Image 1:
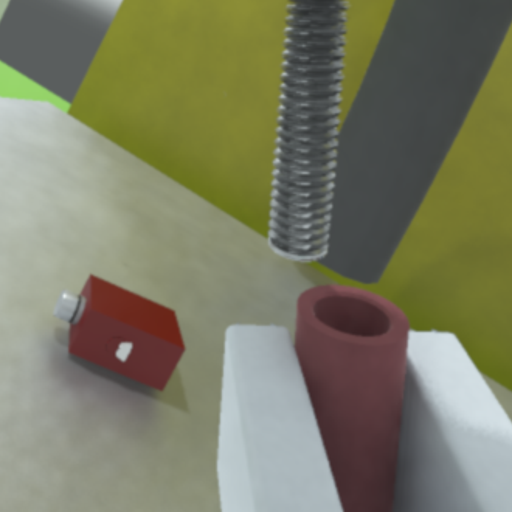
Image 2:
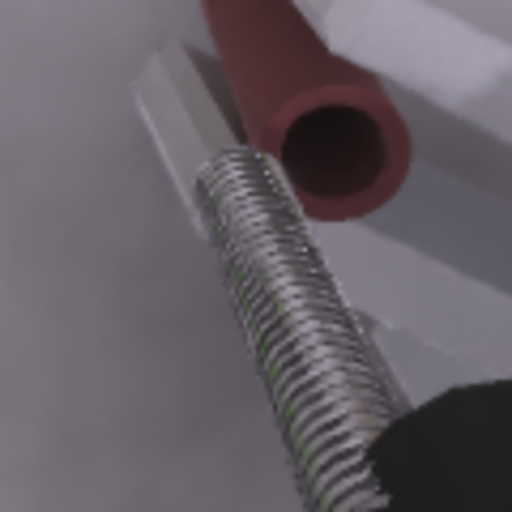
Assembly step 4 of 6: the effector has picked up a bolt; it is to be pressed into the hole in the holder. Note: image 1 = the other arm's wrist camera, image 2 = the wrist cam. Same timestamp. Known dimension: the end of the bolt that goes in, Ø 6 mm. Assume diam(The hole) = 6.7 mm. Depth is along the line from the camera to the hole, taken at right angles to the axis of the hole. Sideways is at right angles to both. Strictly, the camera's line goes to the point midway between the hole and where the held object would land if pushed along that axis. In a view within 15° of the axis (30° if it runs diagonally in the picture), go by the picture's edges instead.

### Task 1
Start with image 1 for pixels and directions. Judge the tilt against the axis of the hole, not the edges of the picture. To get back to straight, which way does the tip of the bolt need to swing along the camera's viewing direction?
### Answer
Toward the camera

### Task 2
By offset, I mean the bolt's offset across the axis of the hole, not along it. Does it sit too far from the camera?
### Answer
Yes.

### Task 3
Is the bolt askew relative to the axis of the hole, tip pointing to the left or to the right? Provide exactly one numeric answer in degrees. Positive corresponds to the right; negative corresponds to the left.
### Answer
-1
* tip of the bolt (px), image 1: [297, 247]
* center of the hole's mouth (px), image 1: [351, 312]
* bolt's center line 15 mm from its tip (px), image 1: [308, 104]
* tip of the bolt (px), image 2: [239, 185]
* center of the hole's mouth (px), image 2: [335, 154]
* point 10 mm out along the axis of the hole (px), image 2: [371, 230]
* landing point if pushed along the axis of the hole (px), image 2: [230, 159]
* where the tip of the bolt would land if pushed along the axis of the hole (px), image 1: [295, 280]
